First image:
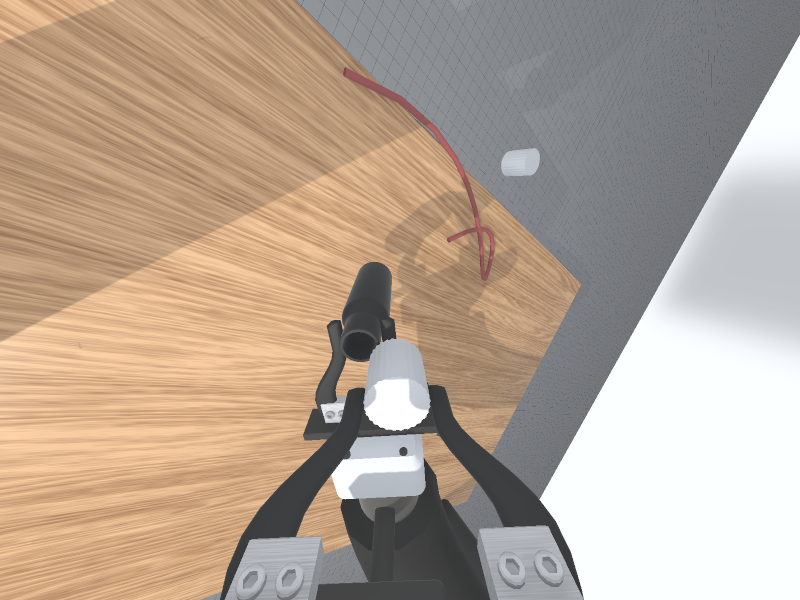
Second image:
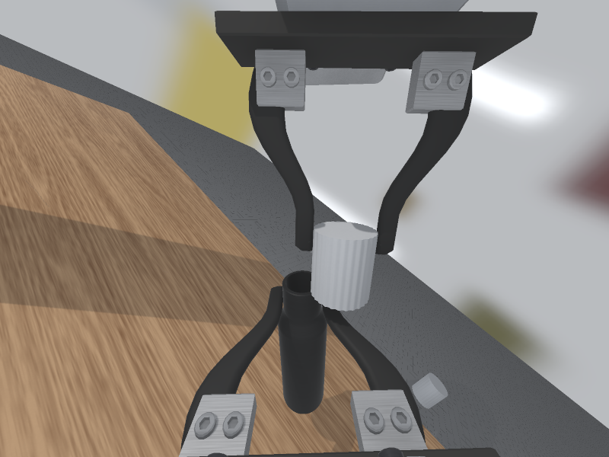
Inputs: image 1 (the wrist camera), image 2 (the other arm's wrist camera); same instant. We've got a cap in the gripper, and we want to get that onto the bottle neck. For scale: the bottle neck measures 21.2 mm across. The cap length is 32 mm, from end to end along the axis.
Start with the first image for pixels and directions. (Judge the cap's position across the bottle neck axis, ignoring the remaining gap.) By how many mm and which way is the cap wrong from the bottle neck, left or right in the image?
20 mm right
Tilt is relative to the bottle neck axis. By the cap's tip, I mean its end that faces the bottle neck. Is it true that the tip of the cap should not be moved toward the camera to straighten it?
No
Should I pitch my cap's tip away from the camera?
No.
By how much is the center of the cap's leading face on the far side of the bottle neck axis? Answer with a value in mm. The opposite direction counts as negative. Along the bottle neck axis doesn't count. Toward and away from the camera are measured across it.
6
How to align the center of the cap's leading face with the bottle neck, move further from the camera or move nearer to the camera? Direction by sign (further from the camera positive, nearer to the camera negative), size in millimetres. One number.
-6
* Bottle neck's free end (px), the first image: (359, 346)
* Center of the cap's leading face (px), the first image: (395, 361)
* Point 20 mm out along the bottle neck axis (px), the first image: (353, 373)
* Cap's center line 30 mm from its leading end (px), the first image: (397, 402)
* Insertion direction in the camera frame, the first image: [0.00, -0.44, 0.90]
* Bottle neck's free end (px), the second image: (302, 281)
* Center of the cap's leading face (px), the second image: (339, 291)
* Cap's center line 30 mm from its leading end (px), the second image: (344, 232)
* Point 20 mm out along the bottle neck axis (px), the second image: (301, 248)
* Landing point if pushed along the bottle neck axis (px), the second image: (338, 294)
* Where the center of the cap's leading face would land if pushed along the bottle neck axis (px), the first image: (395, 359)
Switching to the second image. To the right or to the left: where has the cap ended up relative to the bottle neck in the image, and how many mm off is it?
To the right, 19 mm
